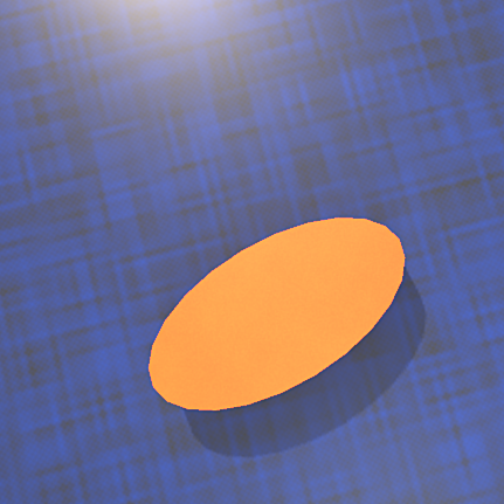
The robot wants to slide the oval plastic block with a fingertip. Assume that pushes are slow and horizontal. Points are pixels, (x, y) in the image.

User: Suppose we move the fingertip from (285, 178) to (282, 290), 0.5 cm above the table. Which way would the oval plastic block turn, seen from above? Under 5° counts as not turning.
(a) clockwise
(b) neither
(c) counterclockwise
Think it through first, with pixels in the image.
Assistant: In the image, it goes mostly down.
The center of mass is at (281, 312).
The push's line passes through the center of mass.
Pushing down, through the center of mass, slides it with almost no turn.
Answer: b
